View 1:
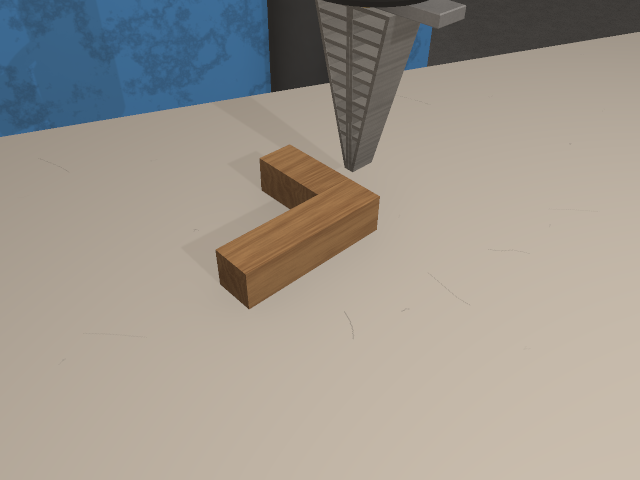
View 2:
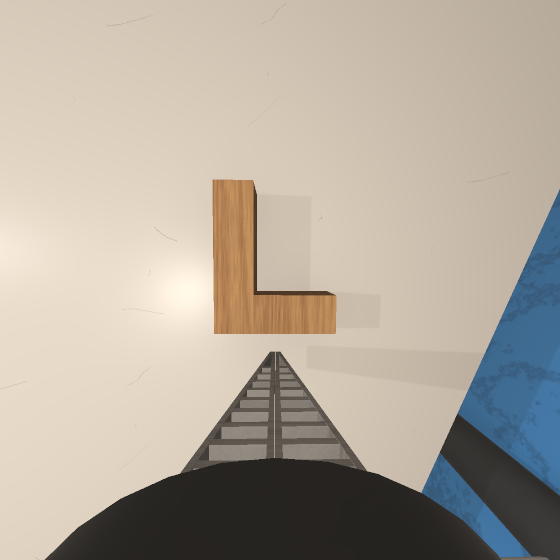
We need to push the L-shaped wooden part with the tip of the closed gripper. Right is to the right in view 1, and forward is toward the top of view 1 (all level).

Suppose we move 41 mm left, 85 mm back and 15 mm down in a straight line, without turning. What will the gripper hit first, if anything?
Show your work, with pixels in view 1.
Path of the gripper's tip: (358, 165) to (275, 292)
Height above the table: 15 mm to 0 mm
After 13 mm, a finger hits the L-shaped wooden part at (335, 170).
Answer: The L-shaped wooden part
